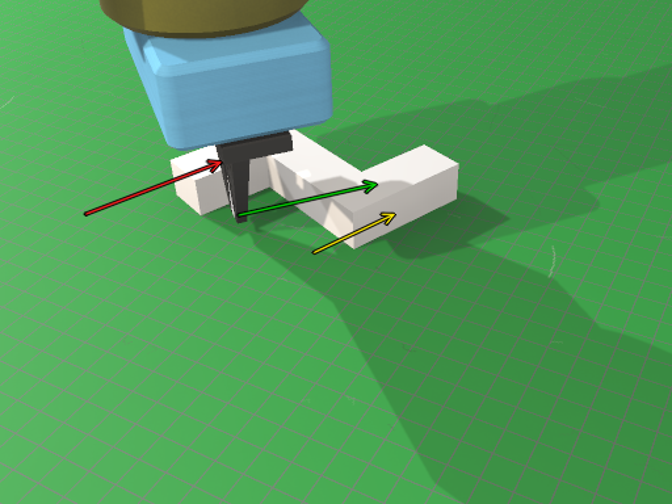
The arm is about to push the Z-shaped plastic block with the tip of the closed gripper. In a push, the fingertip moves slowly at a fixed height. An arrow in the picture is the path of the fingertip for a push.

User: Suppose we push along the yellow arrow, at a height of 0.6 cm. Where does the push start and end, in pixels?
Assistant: From [313, 252] to [393, 214]

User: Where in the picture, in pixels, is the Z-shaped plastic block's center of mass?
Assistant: [313, 179]

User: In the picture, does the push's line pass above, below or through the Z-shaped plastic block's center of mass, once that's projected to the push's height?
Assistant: Below it

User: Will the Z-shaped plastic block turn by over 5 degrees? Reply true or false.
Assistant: true
